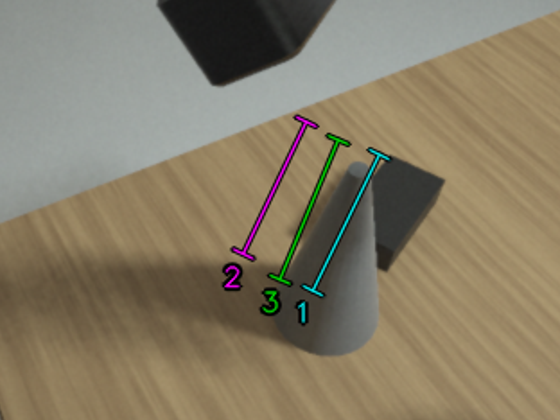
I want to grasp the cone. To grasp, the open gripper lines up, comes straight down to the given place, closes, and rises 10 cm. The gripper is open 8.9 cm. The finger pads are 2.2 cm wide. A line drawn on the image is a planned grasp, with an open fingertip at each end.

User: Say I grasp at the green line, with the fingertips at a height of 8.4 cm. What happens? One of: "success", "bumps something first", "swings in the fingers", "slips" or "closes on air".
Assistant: slips
